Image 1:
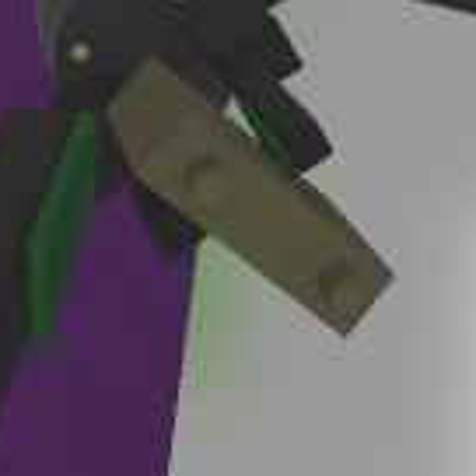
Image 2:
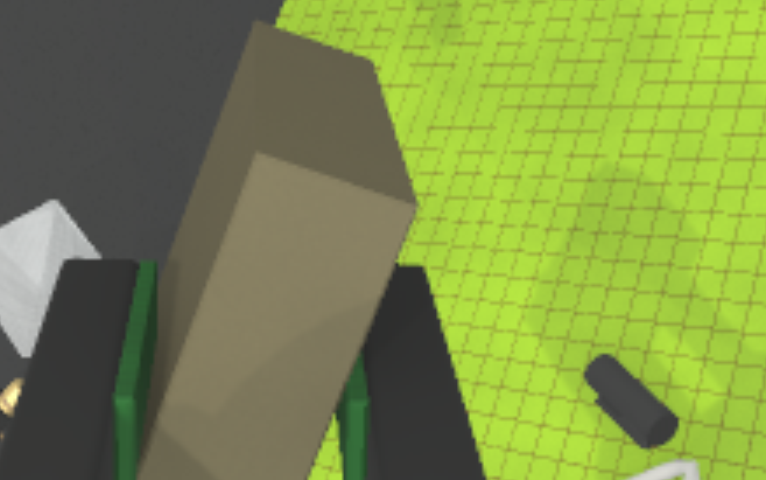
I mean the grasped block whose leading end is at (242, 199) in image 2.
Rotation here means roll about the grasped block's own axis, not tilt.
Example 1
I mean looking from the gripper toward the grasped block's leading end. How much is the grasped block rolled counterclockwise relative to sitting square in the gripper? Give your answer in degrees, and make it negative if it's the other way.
-18.5
